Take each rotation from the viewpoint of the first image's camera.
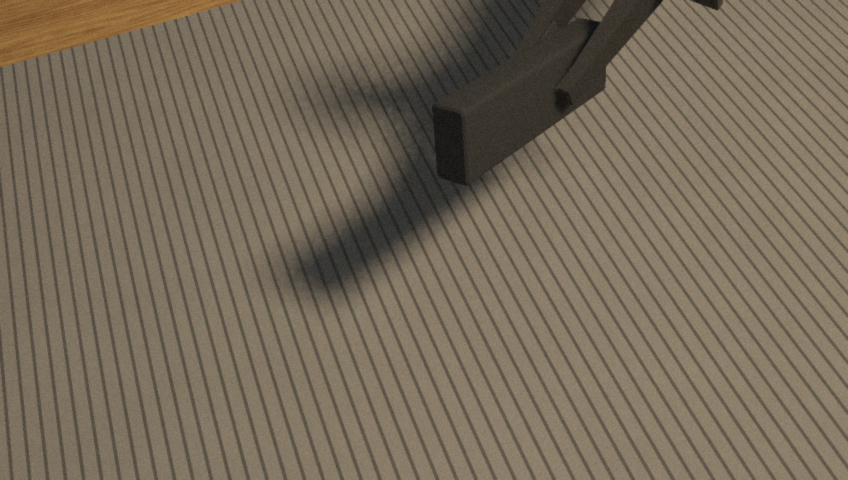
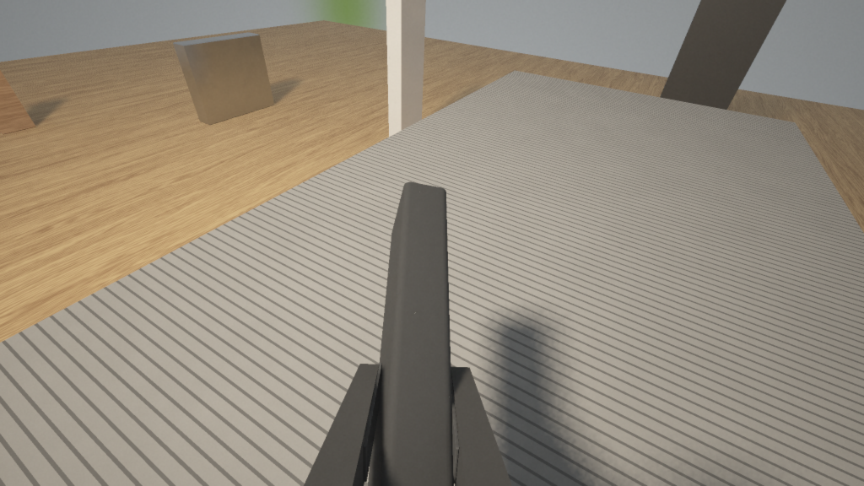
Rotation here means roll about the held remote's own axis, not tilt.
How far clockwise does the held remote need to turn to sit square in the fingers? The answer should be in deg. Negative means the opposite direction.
11

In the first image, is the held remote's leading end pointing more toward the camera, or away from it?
toward

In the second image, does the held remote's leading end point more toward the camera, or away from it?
away

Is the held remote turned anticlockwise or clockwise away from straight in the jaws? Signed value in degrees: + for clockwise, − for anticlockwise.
-11
